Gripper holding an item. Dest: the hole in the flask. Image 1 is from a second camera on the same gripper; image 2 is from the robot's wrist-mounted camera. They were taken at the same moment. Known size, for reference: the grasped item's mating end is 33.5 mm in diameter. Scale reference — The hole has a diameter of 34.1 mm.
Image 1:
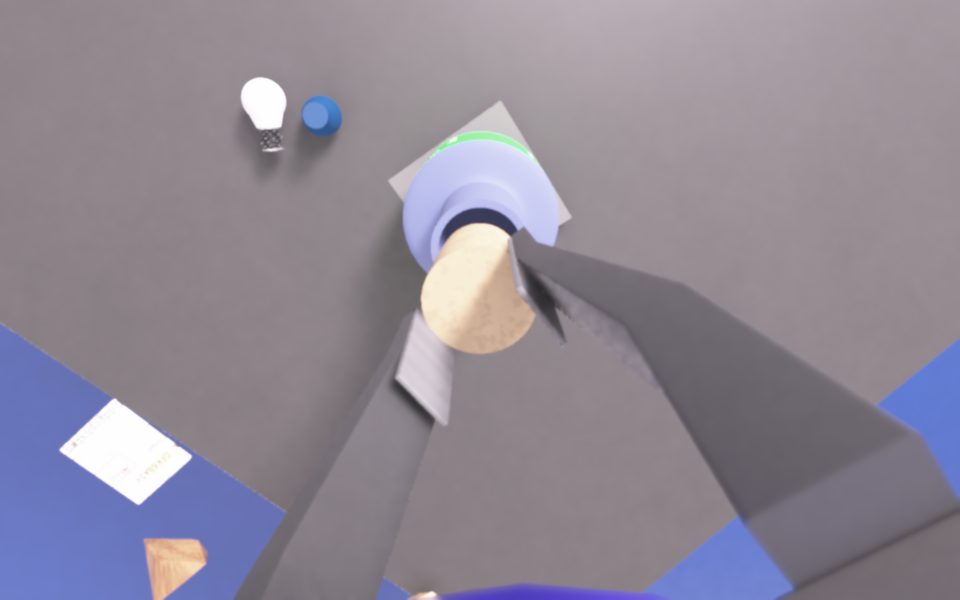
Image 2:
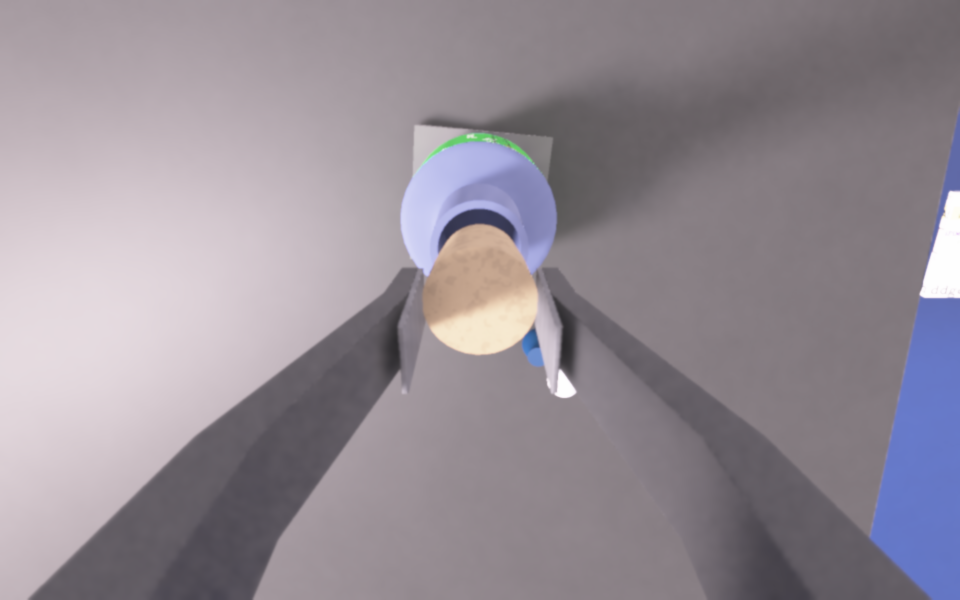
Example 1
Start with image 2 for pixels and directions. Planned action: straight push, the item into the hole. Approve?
Yes. It's lined up and straight, so push it straight in.
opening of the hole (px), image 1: (480, 248)
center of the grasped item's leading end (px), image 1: (479, 262)
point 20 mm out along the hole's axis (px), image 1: (480, 264)
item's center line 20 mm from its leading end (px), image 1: (479, 280)
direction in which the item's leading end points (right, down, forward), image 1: [0.00, -0.37, 0.93]
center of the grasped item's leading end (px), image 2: (480, 262)
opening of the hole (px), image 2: (479, 249)
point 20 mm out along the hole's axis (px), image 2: (479, 265)
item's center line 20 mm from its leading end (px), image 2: (480, 280)
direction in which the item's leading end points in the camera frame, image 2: [0.00, -0.37, 0.93]
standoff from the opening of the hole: 17 mm
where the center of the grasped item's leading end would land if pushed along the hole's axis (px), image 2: (479, 249)
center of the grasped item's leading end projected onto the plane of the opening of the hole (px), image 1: (479, 249)
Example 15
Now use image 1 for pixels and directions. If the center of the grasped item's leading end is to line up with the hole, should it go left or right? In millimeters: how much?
0 mm
